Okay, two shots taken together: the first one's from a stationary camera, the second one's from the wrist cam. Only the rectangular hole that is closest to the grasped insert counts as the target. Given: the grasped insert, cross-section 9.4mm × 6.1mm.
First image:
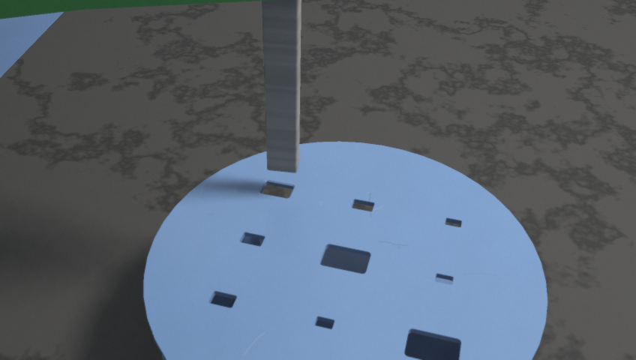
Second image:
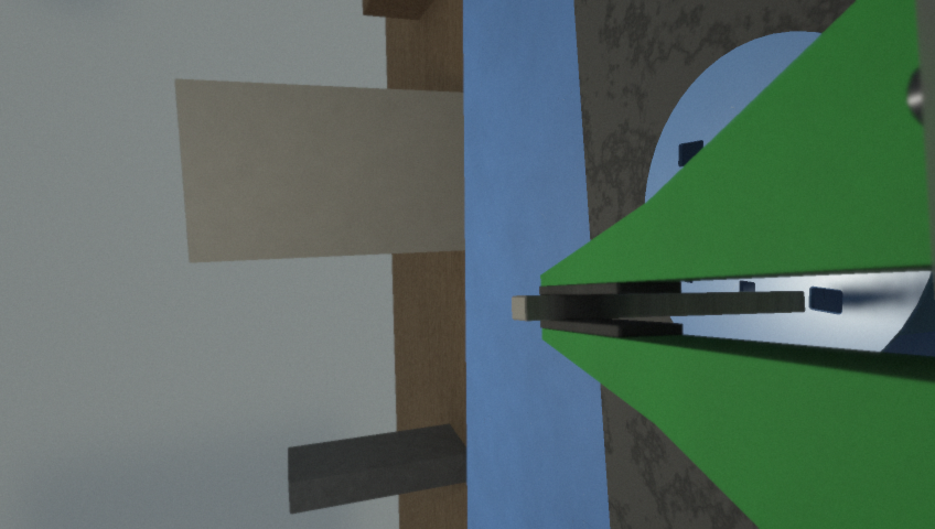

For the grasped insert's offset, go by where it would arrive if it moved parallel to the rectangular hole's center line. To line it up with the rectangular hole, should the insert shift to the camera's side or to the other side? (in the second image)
the camera's side
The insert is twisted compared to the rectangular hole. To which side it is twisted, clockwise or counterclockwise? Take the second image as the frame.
Counterclockwise
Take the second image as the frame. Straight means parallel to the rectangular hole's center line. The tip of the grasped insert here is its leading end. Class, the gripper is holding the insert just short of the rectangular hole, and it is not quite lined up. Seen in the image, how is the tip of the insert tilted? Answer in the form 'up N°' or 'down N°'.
down 3°
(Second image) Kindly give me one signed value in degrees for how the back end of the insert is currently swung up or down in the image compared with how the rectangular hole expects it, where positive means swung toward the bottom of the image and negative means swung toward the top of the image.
-3°
